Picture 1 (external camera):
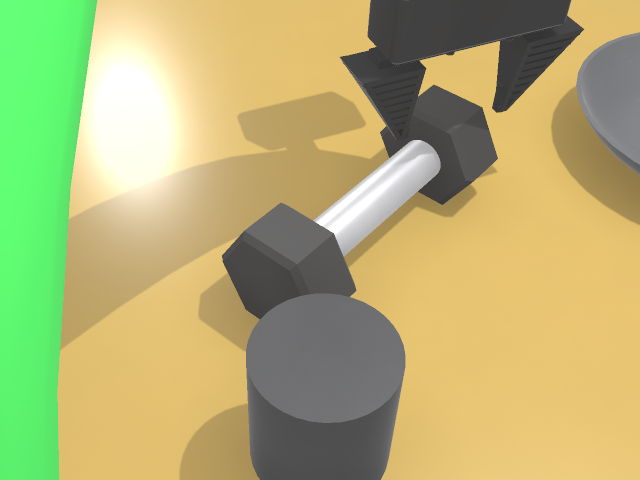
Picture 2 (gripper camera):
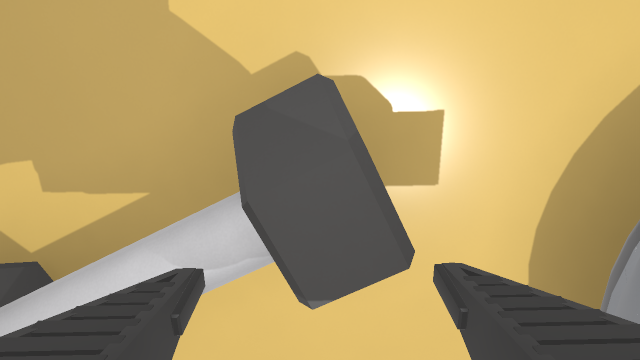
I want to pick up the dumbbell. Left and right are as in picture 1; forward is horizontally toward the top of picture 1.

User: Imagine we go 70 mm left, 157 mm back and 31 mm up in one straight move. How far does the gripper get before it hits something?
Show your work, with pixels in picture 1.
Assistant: Path of the gripper's tip: [451, 122] to [325, 304]
Height above the table: 53 mm to 84 mm
Nothing is in the way.
Answer: All the way
